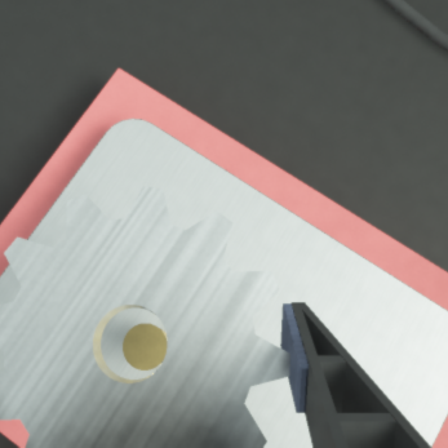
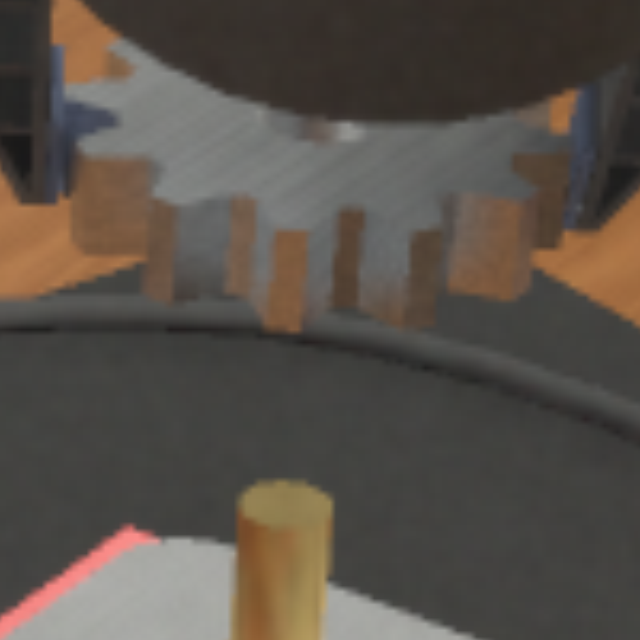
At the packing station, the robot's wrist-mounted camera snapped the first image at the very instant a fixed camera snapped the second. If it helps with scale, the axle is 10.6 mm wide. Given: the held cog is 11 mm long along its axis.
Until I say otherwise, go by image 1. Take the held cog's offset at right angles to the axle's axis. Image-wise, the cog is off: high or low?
High
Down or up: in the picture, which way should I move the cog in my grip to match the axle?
down
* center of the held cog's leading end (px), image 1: [134, 343]
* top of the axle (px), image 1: [145, 346]
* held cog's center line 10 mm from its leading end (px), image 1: [130, 343]
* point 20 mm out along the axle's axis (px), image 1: [139, 347]
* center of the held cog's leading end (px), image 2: [309, 214]
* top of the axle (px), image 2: [286, 505]
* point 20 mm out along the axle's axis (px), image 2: [299, 343]
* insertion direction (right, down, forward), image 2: [-0.06, 0.79, 0.60]
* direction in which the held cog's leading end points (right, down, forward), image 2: [-0.06, 0.79, 0.60]
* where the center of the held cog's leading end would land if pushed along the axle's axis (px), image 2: [286, 501]
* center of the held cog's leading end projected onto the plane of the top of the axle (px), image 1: [145, 343]
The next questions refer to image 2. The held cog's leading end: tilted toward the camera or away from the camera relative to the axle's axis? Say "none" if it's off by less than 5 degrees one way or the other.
none
